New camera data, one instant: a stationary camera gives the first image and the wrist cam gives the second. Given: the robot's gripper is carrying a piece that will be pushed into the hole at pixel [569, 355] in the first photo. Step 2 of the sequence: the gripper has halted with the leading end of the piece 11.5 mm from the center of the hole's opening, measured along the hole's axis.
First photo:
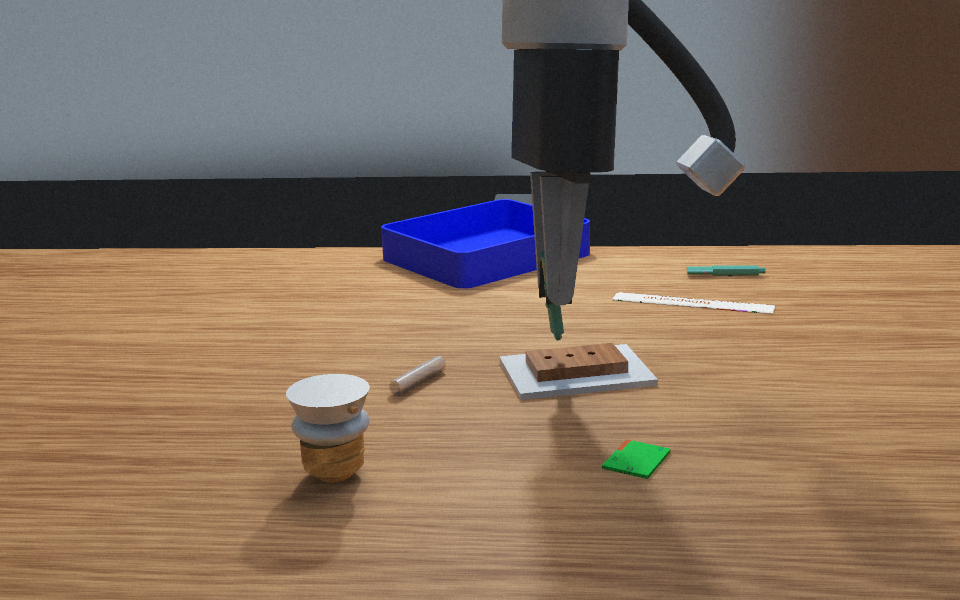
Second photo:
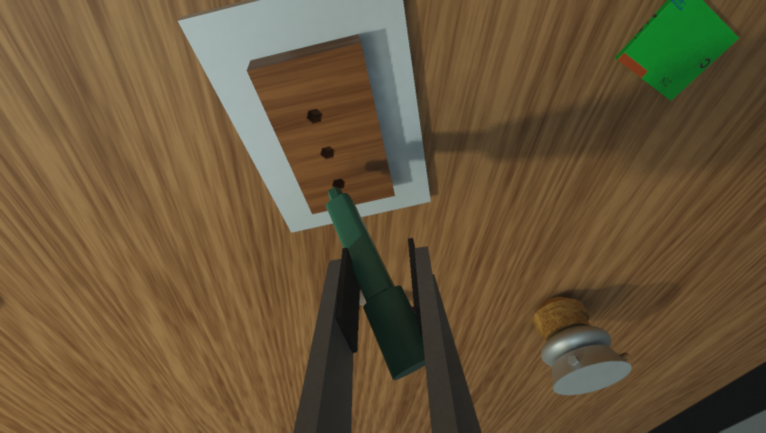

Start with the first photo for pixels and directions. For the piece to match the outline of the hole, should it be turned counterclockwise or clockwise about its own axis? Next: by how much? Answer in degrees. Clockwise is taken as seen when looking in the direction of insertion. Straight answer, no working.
14° clockwise

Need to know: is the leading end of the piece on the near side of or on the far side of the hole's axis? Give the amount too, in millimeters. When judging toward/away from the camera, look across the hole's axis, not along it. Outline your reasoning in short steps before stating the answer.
The first photo: tip at [558, 338], hole at [569, 355]
The second photo: tip at [334, 191], hole at [328, 153]
Let g be the gap along the axis, d the offset away from the first photo's camera, and s the offset to the right in the first photo
s ≈ -6.8 mm
In the first photo it looks 10.1 mm out along the axis: 0.93 g + 0.37 d = 10.1
In the second photo it looks 1.6 mm across the axis (right is positive): -1.0 d - 0.01 s = 1.6
Solving: g = 11.5 mm, d = -1.5 mm
Answer: 1.5 mm to the near side

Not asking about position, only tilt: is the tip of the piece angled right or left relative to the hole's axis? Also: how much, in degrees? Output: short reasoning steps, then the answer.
Tip at [558, 338]
20 mm back along its center line: [554, 311]
If it were straight, that would be at [558, 306]
The difference has a component of 3.5 px left
At about 1.71 px/mm, that's 3.5 / 1.71 = 2.0 mm
Its rear end leans asin(2.0 / 20) = 6° that way, so its tip points right
Answer: 6° right

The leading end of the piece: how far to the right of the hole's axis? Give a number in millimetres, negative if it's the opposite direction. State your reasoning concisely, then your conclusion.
Tip at [558, 338], hole at [569, 355]
Gap along the axis ≈ 11.5 mm
Pushed straight in, it lands at [558, 356]
Its miss has a component of 11.4 px left
Scale that way ≈ 1.67 px/mm
Offset = 11.4 / 1.67 = 6.8 mm
Answer: -6.8

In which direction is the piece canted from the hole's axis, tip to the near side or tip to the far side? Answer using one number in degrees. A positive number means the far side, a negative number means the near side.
+16

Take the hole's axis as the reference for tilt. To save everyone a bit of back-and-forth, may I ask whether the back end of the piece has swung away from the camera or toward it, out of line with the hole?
Toward
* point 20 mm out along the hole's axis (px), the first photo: [569, 324]
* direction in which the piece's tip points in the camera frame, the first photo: [0.15, 0.81, 0.56]
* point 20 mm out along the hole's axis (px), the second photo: [329, 192]
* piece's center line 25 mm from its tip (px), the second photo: [362, 252]
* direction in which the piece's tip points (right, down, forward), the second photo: [-0.39, -0.72, 0.58]
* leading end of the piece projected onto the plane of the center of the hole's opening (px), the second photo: [333, 170]

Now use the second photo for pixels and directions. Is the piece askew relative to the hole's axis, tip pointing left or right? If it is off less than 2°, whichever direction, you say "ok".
left

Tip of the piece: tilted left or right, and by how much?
Left by 16°
